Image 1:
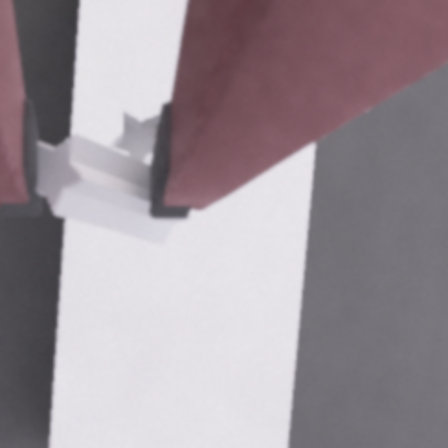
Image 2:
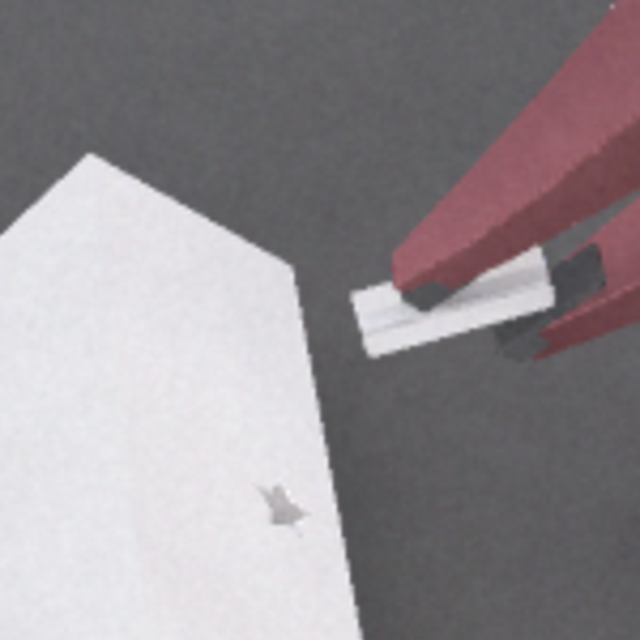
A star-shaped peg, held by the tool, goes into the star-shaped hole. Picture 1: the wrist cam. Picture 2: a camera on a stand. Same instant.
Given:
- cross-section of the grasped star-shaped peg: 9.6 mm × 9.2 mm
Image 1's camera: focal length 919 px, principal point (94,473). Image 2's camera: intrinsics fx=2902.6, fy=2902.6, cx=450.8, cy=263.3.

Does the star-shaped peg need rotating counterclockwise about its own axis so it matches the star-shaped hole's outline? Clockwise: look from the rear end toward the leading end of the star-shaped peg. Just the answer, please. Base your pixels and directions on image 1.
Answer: No
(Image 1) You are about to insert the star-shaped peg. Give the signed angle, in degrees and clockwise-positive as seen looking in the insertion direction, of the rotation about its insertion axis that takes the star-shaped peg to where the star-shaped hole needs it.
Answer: +3°
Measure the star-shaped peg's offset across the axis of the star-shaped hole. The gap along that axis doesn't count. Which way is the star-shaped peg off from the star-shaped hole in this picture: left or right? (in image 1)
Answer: right
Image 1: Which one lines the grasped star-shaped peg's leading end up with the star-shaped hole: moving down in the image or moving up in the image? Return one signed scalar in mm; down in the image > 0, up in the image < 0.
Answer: -16.2
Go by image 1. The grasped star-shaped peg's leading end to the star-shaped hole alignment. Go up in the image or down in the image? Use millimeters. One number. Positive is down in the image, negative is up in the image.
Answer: -16.2
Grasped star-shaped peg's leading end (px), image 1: (165,210)
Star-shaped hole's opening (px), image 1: (139,138)
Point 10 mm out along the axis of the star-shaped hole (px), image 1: (142,121)
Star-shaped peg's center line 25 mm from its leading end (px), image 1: (64,175)
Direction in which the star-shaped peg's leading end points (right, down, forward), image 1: [0.56, -0.06, 0.83]
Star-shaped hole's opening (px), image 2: (284,508)
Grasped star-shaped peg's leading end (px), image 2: (359,323)
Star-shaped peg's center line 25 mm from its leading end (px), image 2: (530,275)
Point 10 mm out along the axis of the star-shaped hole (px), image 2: (332,469)
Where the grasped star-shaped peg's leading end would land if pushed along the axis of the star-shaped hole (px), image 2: (250,414)
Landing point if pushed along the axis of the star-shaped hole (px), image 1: (153,236)
